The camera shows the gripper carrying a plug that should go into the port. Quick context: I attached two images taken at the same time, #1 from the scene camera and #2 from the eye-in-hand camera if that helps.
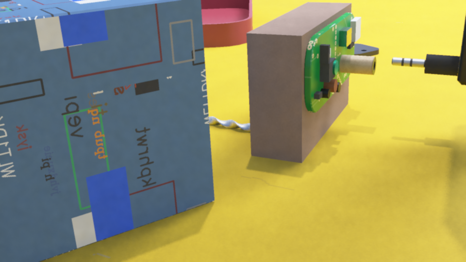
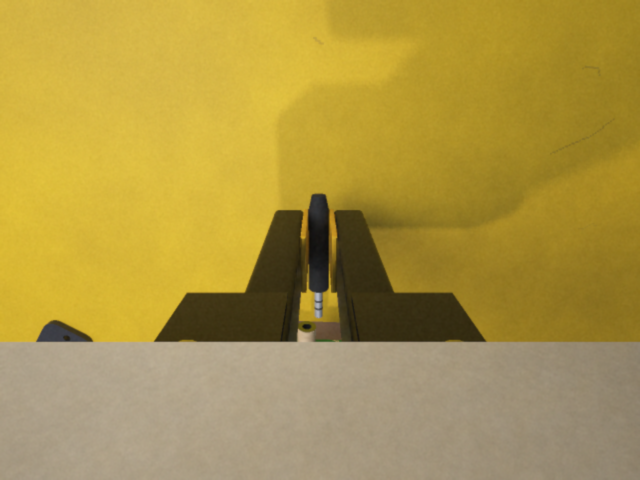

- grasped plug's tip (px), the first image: (391, 61)
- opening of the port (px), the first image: (374, 65)
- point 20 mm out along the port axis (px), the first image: (420, 69)
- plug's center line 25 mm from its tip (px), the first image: (452, 65)
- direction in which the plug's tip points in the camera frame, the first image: [-0.93, -0.12, 0.36]
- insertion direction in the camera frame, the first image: [-0.91, -0.12, 0.40]
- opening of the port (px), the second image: (306, 326)
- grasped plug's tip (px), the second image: (318, 316)
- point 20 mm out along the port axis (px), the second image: (308, 287)
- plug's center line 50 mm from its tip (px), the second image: (318, 203)
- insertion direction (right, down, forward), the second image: [-0.04, 0.92, 0.39]
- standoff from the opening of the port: 8.4 mm
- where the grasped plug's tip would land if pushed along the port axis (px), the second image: (317, 332)
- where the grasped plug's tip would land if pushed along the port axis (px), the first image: (372, 60)
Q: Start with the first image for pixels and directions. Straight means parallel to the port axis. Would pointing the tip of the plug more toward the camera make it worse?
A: Yes
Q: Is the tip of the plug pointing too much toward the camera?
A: Yes
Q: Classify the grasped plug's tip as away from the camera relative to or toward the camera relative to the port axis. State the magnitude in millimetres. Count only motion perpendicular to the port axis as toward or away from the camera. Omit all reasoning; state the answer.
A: toward, 5.9 mm
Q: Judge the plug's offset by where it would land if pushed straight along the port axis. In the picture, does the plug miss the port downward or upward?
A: It misses upward in the picture.
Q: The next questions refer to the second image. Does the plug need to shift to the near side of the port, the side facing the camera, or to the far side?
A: far
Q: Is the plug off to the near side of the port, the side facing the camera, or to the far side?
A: near
